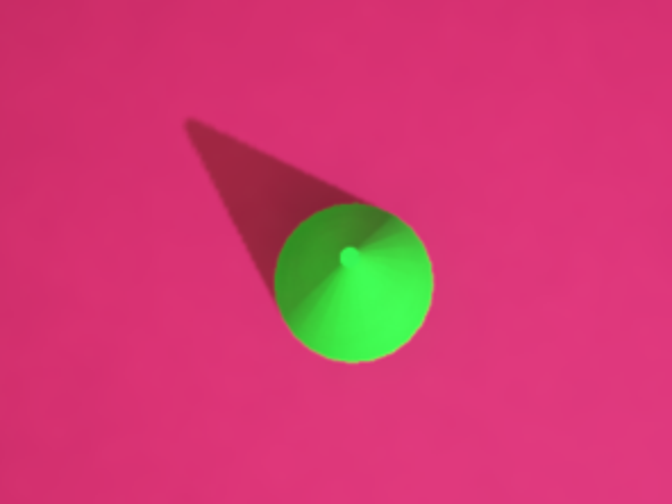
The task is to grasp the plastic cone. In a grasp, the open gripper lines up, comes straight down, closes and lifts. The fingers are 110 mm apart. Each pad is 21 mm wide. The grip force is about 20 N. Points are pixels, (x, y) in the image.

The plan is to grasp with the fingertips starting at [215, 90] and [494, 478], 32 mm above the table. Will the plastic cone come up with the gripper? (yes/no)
yes
